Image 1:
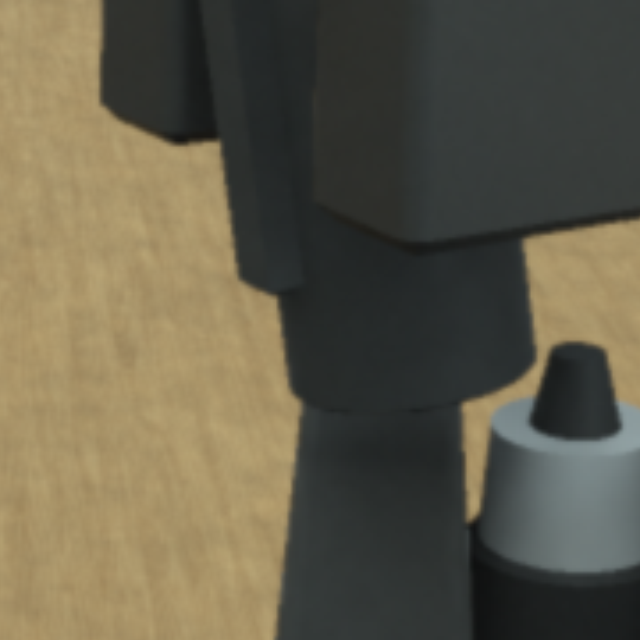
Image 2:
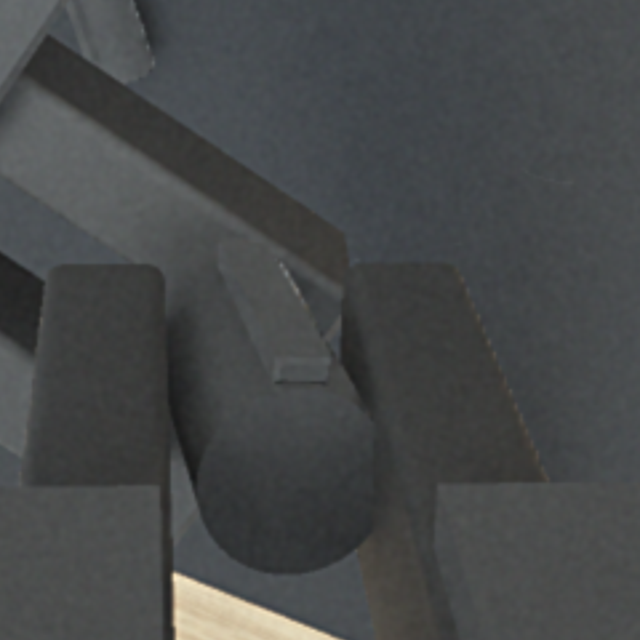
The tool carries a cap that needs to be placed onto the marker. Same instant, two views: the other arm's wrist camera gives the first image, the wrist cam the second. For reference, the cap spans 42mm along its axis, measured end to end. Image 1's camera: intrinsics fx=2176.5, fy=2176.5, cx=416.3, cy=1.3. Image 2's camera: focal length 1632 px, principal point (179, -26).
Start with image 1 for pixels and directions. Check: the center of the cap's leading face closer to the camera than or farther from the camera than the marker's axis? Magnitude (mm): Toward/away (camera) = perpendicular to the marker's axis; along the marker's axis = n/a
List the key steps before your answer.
Image 1: leading end at (413, 372), marker at (578, 350)
Image 2: leading end at (220, 310), marker at (228, 427)
Let g be the gap along the axis, d the offset away from image 1's camera, and s the offset to the right in image 1
s ≈ -11.7 mm
In image 1 it looks -2.1 mm out along the axis: 0.95 g + 0.32 d + 0.01 s = -2.1
In image 2 it looks 0.3 mm across the axis (right is positive): 0.74 d - 0.68 s = 0.3
Solving: g = 1.4 mm, d = -10.3 mm
Answer: Closer, 10.3 mm
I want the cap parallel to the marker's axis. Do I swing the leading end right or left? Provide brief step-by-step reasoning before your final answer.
Leading end at (413, 372)
10 mm back along its center line: (395, 232)
If it were straight, that would be at (417, 233)
The difference has a component of 21.9 px left
At about 14.59 px/mm, that's 21.9 / 14.59 = 1.5 mm
Its back end leans asin(1.5 / 10) = 9° that way, so its leading end points right
Answer: Left
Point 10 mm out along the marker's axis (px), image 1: (584, 219)
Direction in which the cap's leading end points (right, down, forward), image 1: [0.12, 0.98, 0.14]
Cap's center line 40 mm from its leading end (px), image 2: (291, 474)
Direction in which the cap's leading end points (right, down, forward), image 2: [-0.13, -0.16, 0.98]
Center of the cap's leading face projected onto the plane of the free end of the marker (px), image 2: (219, 304)
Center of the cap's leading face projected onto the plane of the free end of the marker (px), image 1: (412, 392)
